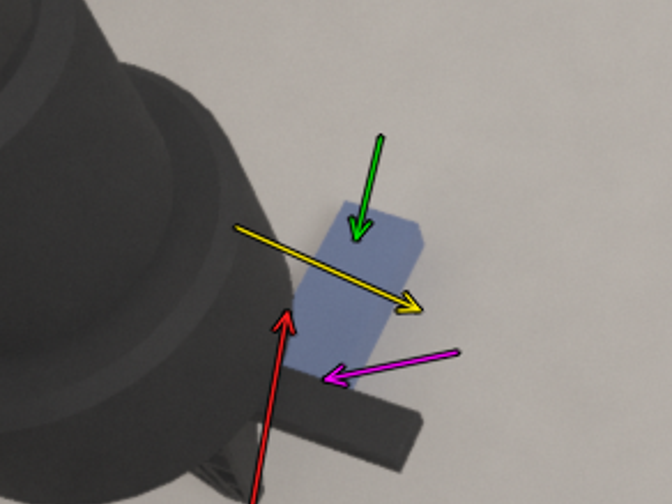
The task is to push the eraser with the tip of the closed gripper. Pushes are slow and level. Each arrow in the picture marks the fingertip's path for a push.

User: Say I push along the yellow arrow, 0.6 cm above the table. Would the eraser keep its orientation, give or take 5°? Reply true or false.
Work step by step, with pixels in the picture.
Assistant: The push goes from [236, 227] to [418, 309].
In the picture, it goes mostly right.
The center of mass is at [341, 306].
The push's line passes above the center of mass.
Pushing right, above the center of mass, turns it clockwise.
Answer: false
